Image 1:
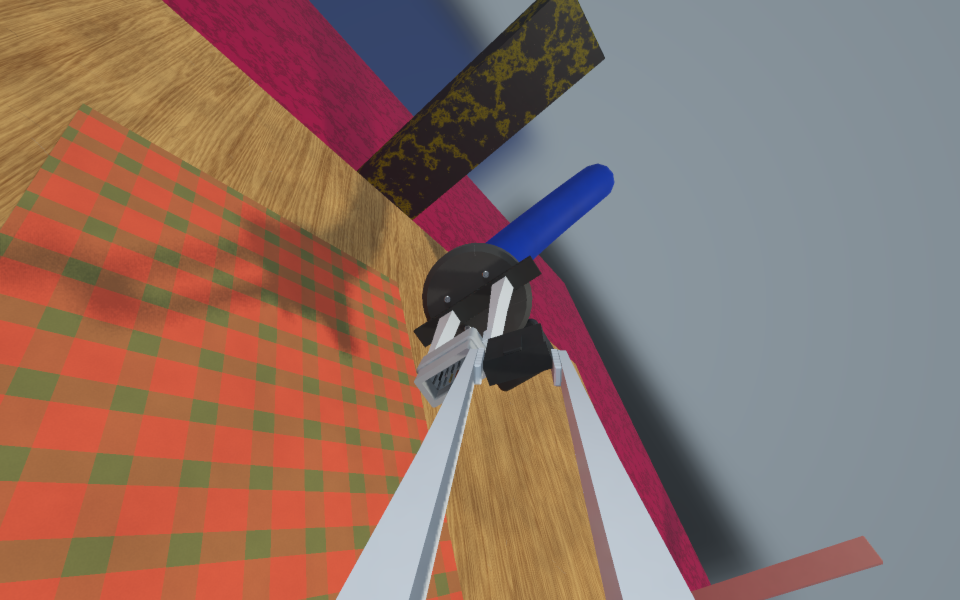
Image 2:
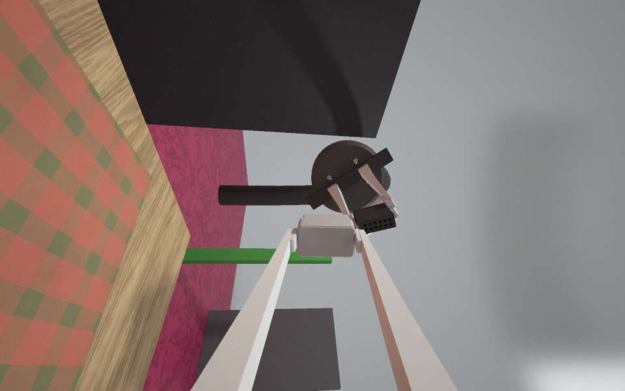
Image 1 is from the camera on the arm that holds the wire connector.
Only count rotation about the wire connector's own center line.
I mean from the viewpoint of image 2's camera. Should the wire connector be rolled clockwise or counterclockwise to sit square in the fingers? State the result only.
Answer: Counterclockwise
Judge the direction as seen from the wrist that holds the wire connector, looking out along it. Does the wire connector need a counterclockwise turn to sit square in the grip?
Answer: No
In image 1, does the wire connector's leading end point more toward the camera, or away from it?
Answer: Away
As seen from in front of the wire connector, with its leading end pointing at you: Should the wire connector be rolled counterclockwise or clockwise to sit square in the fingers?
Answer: Counterclockwise
